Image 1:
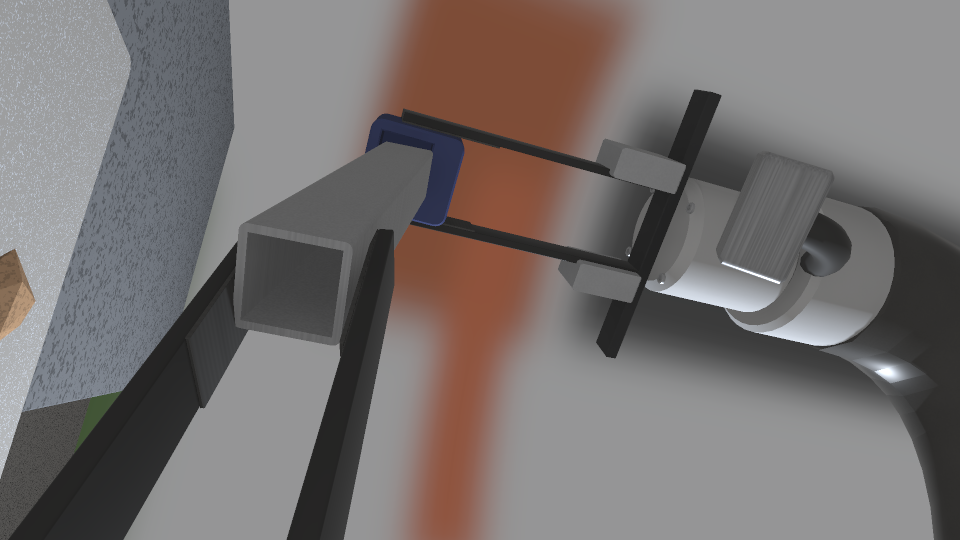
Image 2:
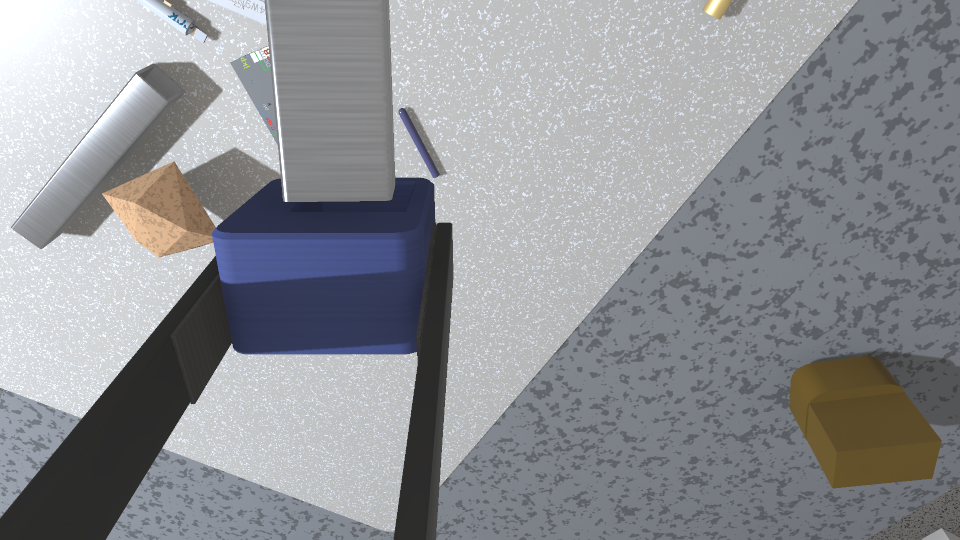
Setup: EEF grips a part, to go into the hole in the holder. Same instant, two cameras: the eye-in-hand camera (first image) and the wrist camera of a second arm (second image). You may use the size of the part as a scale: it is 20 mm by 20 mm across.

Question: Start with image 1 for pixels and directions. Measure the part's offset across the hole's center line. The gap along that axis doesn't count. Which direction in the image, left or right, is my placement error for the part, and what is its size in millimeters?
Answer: Right, 1 mm

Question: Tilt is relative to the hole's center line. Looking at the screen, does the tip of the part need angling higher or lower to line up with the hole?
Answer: Higher

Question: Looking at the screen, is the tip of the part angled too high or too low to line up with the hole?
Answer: Too low

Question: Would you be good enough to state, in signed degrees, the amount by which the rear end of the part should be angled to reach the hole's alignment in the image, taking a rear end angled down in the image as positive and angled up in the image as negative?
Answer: +2°

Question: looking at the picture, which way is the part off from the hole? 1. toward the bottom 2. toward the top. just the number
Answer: 1

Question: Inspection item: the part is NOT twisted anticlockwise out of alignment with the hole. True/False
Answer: False

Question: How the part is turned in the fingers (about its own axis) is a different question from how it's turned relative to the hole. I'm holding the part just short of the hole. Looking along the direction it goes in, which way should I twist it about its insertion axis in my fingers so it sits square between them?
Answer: Counterclockwise

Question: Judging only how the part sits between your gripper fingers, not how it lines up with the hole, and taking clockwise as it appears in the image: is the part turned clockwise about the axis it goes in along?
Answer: Yes

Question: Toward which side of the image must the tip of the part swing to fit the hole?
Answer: Left

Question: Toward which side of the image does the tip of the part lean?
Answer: Right
